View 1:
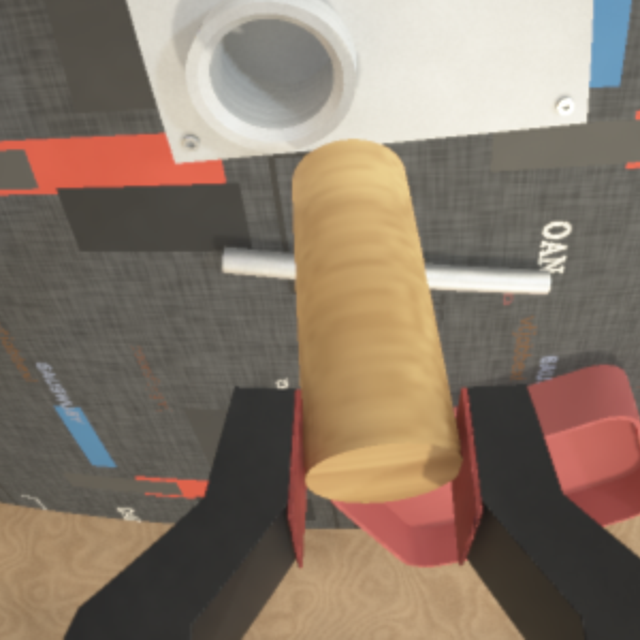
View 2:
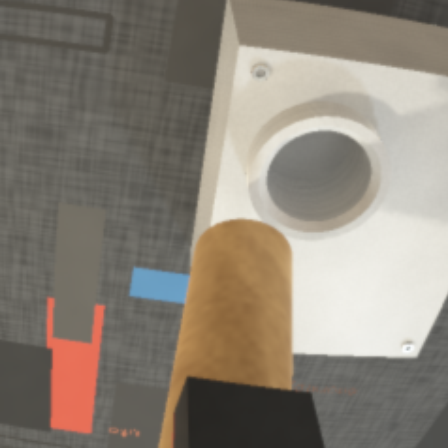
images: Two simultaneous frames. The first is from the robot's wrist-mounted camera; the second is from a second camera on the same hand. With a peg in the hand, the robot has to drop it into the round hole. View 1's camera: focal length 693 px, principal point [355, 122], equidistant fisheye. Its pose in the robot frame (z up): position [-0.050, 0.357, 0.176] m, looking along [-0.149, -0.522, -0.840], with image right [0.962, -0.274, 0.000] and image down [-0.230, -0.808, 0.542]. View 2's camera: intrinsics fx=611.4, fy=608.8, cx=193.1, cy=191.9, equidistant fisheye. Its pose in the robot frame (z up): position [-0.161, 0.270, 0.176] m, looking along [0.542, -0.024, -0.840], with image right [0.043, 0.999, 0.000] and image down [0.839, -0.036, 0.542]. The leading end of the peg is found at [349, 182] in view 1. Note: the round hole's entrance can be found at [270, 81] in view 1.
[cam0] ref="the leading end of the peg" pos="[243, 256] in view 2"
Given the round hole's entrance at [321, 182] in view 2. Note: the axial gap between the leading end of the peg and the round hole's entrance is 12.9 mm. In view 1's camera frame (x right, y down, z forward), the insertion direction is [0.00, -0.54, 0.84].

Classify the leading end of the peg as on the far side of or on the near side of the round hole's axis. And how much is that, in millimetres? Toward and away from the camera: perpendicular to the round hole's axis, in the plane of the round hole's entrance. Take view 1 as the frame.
13.4 mm to the far side
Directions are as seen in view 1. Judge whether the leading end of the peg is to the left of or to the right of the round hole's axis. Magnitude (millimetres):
17.5 mm right
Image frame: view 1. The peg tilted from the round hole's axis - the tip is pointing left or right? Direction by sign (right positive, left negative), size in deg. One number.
-6
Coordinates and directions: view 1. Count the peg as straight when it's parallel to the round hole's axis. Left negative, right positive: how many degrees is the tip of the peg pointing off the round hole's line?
-6°
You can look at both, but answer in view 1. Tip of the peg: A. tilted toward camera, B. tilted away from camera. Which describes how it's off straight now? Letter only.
A
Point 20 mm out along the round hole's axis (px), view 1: [258, 137]
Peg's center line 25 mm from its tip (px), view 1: [361, 283]
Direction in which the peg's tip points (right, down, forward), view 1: [-0.09, -0.62, 0.78]
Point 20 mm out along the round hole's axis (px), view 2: [337, 233]
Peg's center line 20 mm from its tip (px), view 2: [237, 323]
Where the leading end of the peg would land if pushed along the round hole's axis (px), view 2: [239, 223]
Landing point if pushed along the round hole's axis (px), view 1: [349, 144]
